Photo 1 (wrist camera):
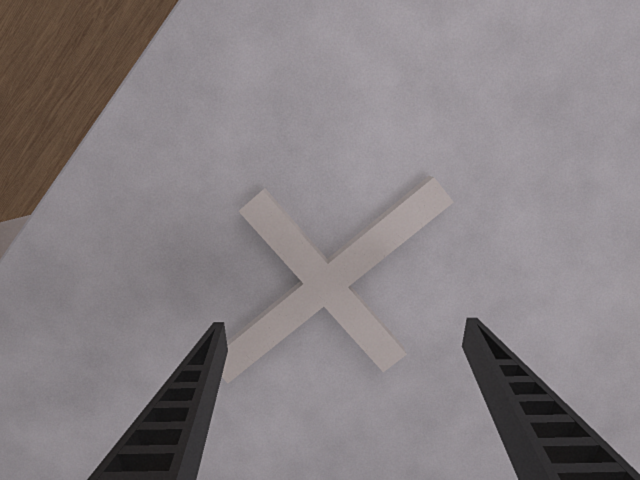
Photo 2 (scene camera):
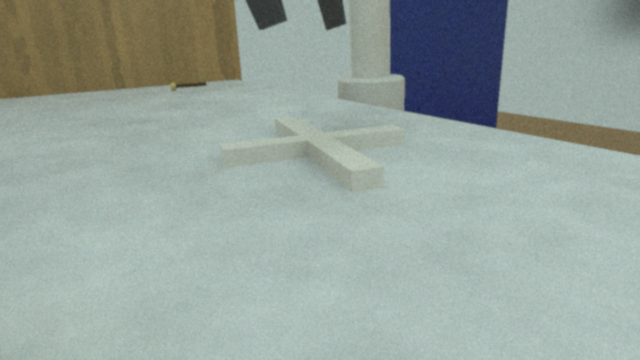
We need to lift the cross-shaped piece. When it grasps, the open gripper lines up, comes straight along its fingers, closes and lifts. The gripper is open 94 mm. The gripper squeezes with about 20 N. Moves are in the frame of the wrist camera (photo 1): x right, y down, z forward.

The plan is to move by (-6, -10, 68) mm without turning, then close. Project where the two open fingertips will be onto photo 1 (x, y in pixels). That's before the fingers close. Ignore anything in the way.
(241, 291) and (412, 288)

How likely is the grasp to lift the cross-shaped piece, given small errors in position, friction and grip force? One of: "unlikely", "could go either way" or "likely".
could go either way

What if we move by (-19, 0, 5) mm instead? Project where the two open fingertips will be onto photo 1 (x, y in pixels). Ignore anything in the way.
(182, 333) and (413, 329)

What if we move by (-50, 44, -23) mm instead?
(65, 477) and (339, 472)

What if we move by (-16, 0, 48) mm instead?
(214, 315) and (400, 312)

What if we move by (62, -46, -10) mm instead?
(386, 219) and (637, 214)
